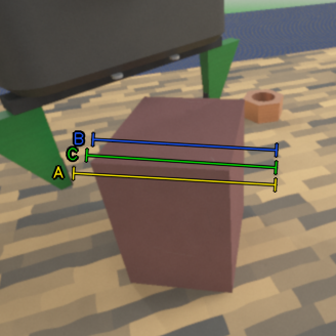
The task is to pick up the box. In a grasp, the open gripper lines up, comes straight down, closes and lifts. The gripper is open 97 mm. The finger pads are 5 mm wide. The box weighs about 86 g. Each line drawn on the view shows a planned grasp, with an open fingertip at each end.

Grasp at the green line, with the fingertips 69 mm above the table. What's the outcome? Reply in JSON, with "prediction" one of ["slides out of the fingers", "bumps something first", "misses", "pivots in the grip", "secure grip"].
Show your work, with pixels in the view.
Open fingertips: (86, 155) and (275, 167)
Way in: clear.
The fingers overlap it by 14 mm from their tips.
Width at the pads: 58 mm
Once gripped, the pads press on it head-on.
Weight: about 86 g
Center of mass: (187, 191), 9 mm horizontally from the middle of where it's gripped
The pads can hold that.
Answer: {"prediction": "secure grip"}
